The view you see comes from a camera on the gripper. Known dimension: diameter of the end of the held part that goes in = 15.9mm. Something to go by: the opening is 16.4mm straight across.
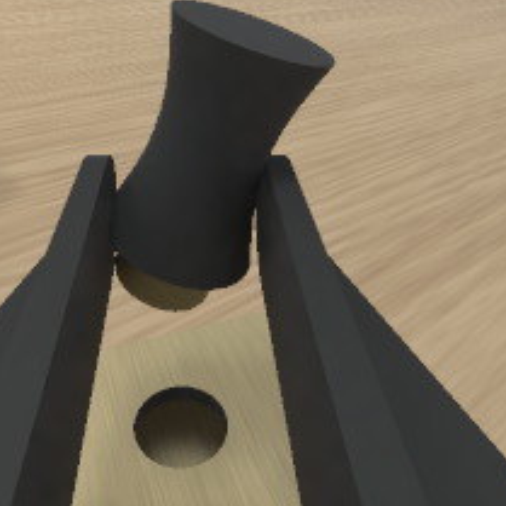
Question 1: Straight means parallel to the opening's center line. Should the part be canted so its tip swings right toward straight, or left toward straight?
Right

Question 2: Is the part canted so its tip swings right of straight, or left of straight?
Left

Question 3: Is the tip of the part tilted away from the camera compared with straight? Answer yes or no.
yes

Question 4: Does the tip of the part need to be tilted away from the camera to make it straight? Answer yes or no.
no

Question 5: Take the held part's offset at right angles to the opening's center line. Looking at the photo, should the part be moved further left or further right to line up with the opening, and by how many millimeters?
Further right, 2.5 mm

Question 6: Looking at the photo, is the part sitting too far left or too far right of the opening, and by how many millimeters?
Too far left, 2.5 mm
